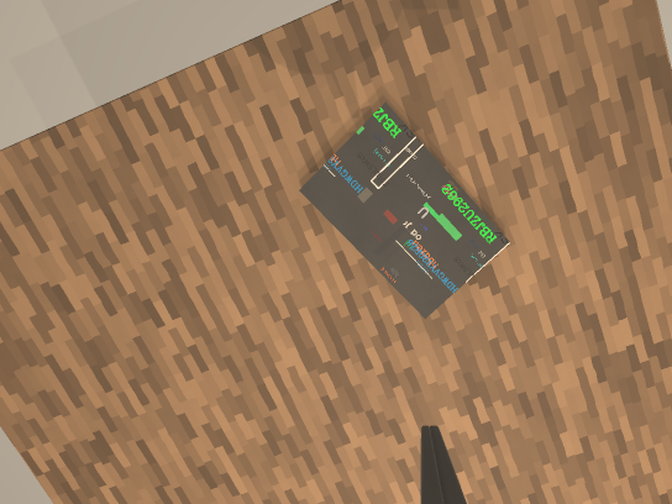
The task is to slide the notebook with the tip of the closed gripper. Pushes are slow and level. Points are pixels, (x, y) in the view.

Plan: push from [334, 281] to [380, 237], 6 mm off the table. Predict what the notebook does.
It slides along with almost no turn.
